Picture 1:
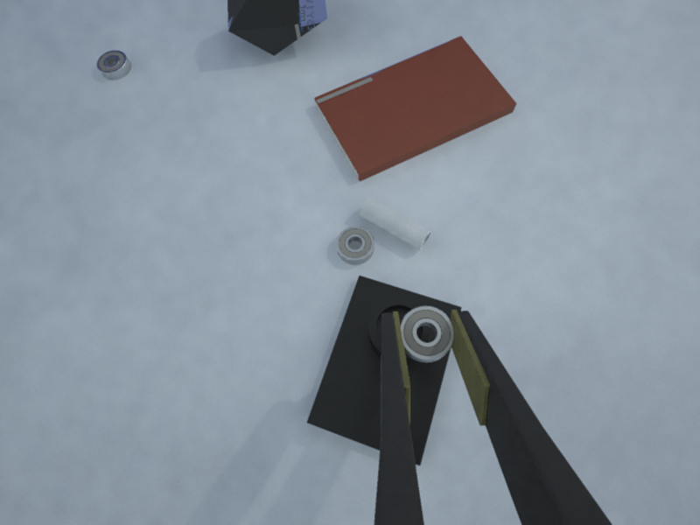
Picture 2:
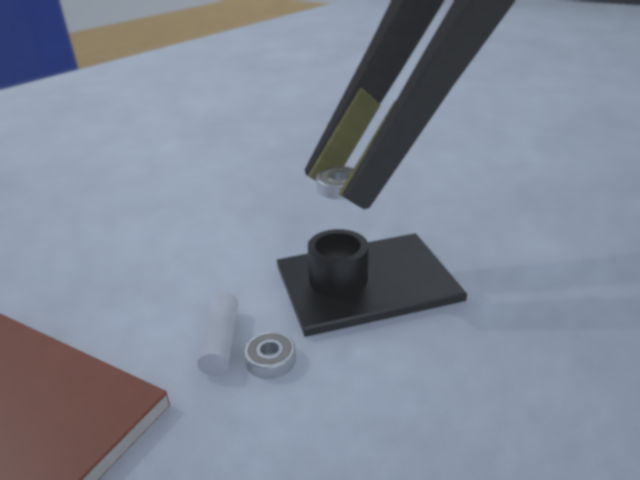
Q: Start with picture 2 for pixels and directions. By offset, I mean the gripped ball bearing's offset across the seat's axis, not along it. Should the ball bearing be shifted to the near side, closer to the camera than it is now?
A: Yes

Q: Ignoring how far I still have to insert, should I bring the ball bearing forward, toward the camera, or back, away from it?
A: I should bring it forward.

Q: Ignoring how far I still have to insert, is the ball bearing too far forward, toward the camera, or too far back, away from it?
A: It's too far back.

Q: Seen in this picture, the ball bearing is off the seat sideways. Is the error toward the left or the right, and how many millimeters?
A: Toward the right, 1.3 mm
